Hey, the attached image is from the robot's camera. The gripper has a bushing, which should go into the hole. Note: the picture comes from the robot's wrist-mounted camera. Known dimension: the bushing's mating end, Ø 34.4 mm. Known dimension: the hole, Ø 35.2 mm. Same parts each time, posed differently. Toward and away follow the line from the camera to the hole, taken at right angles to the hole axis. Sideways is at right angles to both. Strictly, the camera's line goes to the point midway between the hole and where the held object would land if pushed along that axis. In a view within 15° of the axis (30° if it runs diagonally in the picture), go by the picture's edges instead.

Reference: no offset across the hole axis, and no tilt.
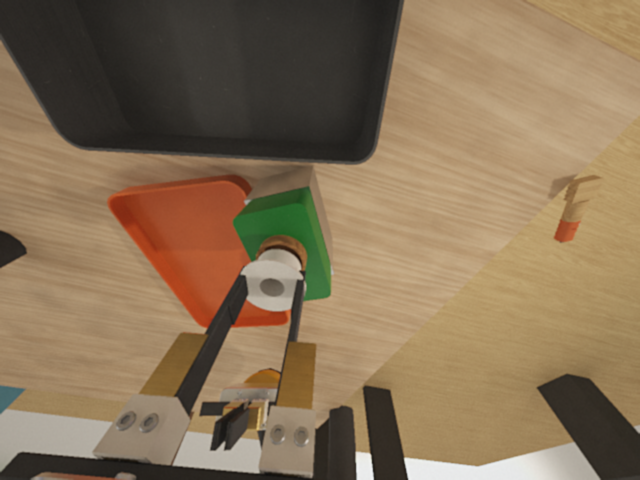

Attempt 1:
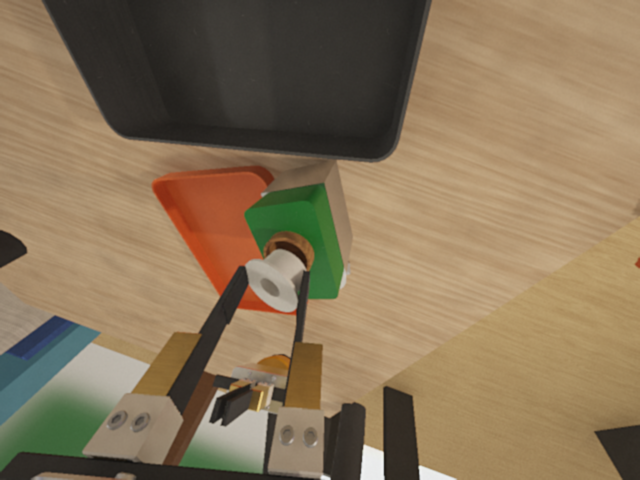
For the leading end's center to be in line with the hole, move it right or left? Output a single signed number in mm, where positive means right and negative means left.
-4.8
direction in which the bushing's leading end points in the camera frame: [0.49, -0.52, 0.70]

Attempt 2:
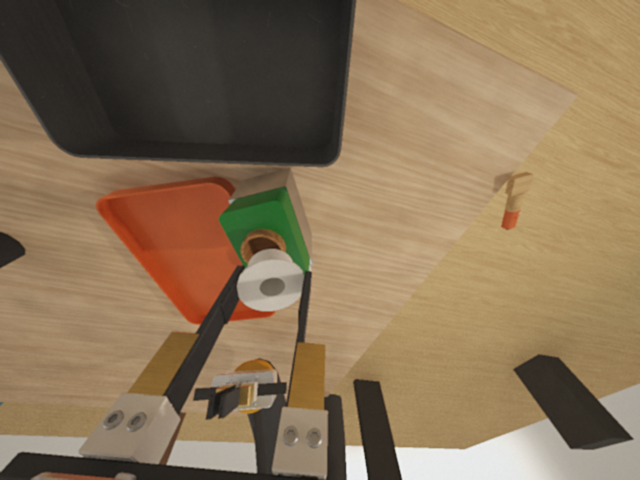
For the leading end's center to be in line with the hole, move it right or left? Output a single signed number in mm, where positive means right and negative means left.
-10.0
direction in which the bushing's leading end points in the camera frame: [-0.24, -0.50, 0.83]

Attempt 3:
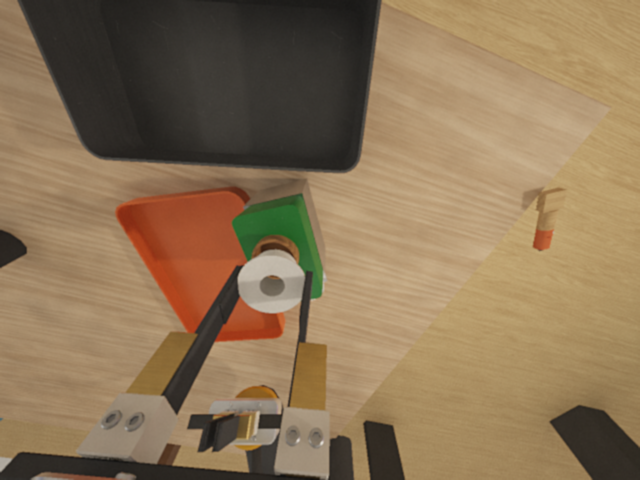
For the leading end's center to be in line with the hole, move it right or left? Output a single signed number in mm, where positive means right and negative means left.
-3.6
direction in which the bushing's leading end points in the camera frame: [-0.09, -0.38, 0.92]

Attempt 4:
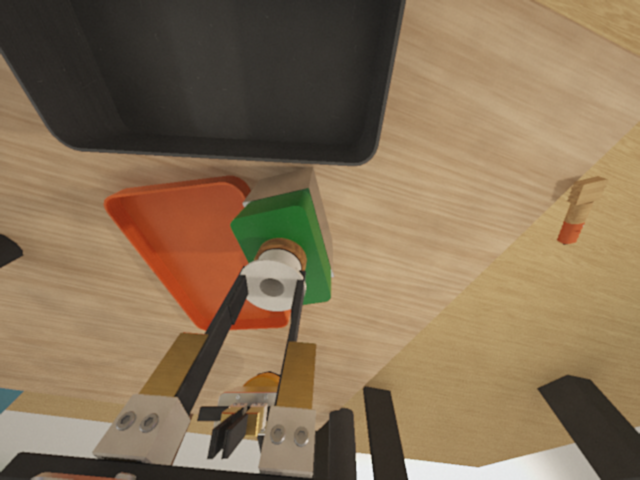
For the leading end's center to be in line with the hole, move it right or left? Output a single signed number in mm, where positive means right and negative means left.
0.0
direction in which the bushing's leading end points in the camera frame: [0.06, -0.51, 0.86]

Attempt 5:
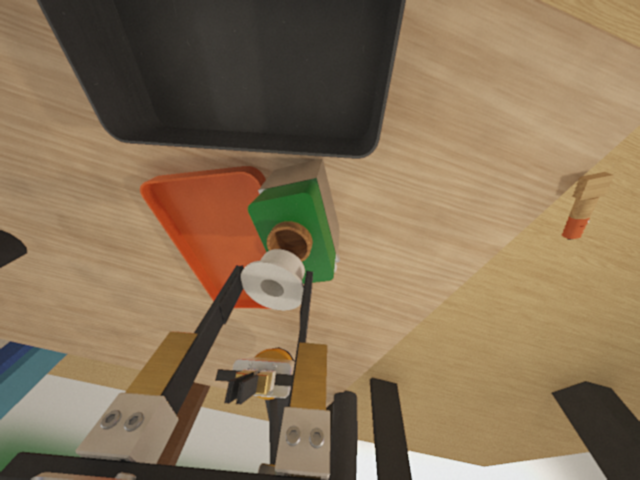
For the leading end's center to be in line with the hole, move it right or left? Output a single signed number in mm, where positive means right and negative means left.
-2.6
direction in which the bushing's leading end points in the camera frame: [0.21, -0.56, 0.80]
